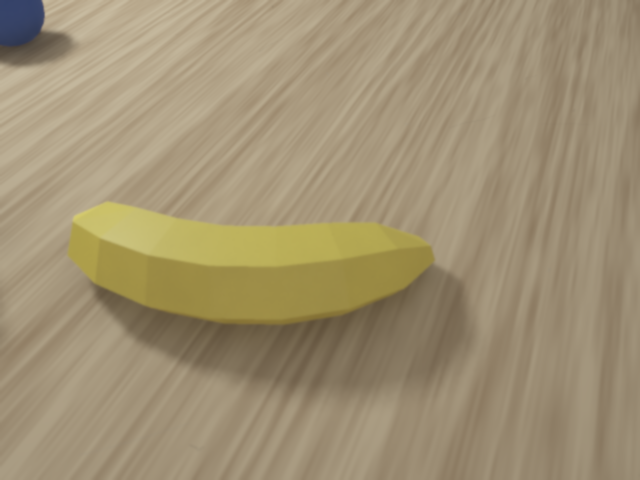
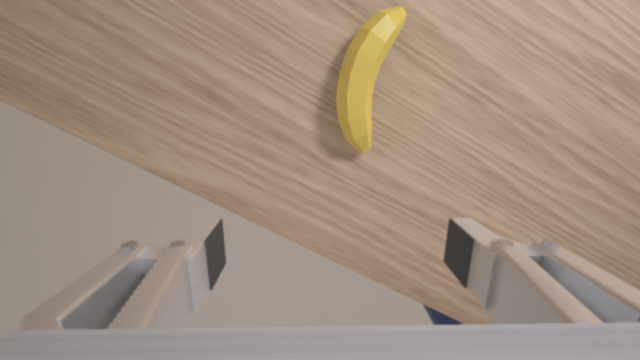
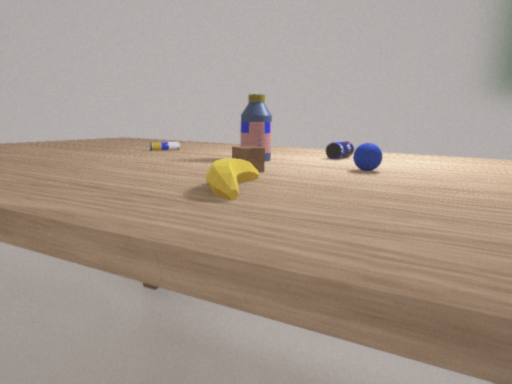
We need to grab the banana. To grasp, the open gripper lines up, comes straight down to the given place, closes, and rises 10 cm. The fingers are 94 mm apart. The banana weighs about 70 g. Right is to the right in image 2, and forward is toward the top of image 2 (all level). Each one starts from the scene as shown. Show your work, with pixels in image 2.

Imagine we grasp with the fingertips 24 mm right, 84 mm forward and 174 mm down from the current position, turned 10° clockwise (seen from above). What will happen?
Open fingertips: (298, 58) and (398, 77)
Their height above the table: 7 mm
Way in: clear.
The fingers overlap it by 22 mm from their tips.
Width at the pads: 33 mm
Once gripped, the pads press on it about 5° from head-on.
Weight: about 70 g
Center of mass: (363, 79), 8 mm horizontally from the middle of where it's gripped
The pads can hold that.
Answer: It's held firmly, and lifts cleanly.

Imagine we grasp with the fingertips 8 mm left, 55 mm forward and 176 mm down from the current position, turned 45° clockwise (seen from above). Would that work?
Open fingertips: (278, 62) and (348, 136)
Their height above the table: 5 mm
Way in: a finger hits the banana at (358, 131).
Answer: No.
